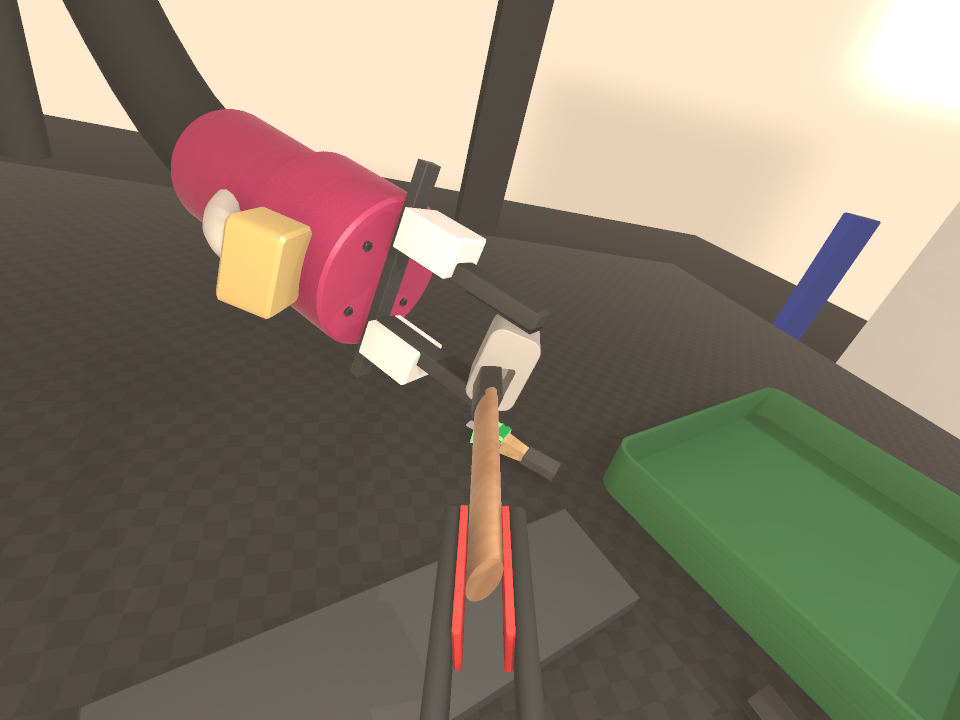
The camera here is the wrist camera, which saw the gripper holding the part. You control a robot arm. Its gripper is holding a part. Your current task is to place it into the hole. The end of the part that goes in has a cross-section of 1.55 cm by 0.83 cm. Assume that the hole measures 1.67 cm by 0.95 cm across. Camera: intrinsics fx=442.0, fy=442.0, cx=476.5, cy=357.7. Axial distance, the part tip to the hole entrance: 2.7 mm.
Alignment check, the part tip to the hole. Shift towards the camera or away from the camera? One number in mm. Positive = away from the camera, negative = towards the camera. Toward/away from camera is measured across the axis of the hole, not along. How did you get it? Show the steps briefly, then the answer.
Tip at (486, 378), hole at (498, 382)
Gap along the axis ≈ 2.7 mm
Pushed straight in, it lands at (486, 375)
Its miss has a component of 5.0 px towards the camera
Scale that way ≈ 2.08 px/mm
Offset = 5.0 / 2.08 = 2.4 mm
Answer: 2.4
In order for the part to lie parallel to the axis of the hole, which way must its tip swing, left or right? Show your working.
Tip at (486, 378)
50 mm back along its center line: (485, 458)
If it were straight, that would be at (471, 454)
The difference has a component of 14.1 px right
At about 3.18 px/mm, that's 14.1 / 3.18 = 4.4 mm
Its tail end leans asin(4.4 / 50) = 5° that way, so its tip points left
Answer: Right
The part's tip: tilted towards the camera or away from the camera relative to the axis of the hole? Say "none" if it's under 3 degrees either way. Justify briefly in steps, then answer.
If it were straight, the part would be seen about 29° from end-on
It's seen about 30° from end-on
Its tail end leans 30 - 29 = 1° away from the camera, so its tip points towards the camera
Answer: none
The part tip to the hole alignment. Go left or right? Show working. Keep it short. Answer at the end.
Tip at (486, 378), hole at (498, 382)
Gap along the axis ≈ 2.7 mm
Pushed straight in, it lands at (486, 375)
Its miss has a component of 12.5 px left
Scale that way ≈ 2.37 px/mm
Offset = 12.5 / 2.37 = 5.3 mm
Answer: Right
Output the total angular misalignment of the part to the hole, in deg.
5
